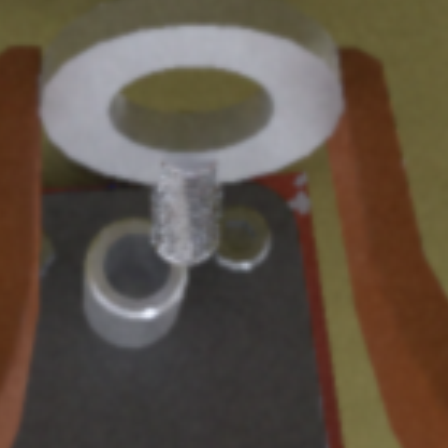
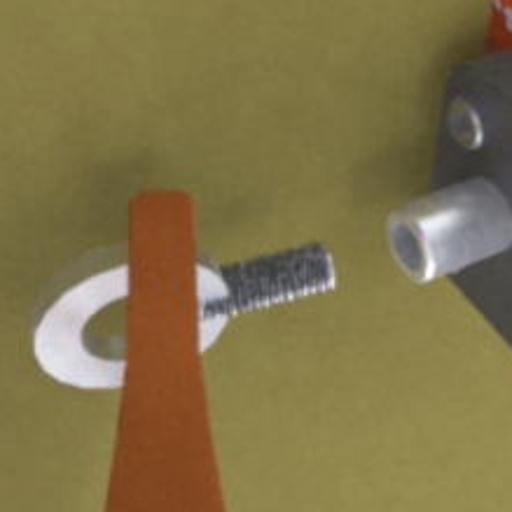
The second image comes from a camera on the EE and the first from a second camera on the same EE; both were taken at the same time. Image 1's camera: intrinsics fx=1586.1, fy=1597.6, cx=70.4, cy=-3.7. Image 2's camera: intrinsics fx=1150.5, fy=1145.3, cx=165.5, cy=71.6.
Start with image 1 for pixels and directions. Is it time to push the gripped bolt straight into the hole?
Not yet. Swing the gripped bolt's back end 5 deg right and 9 deg closer to the camera, pivoting on its tip. Move the gripped bolt 3.0 mm left. Then push it straight in.
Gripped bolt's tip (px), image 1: (185, 234)
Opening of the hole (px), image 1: (136, 266)
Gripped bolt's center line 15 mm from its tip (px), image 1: (188, 127)
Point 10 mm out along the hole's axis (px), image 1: (143, 227)
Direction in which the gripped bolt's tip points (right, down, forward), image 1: [0.04, 0.58, 0.81]
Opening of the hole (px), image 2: (406, 246)
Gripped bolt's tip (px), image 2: (326, 264)
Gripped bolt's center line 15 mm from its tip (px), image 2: (176, 302)
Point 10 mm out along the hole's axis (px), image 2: (320, 280)
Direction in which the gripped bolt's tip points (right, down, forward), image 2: [0.96, -0.21, 0.16]
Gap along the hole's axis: 10.0 mm
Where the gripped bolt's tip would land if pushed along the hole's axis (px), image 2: (413, 230)
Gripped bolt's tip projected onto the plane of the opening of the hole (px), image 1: (175, 272)
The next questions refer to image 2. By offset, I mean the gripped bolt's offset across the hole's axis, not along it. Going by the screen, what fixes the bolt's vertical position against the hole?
Bring it lower
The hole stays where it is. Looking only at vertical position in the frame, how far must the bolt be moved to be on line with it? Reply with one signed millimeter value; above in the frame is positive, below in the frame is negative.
-1.2 mm
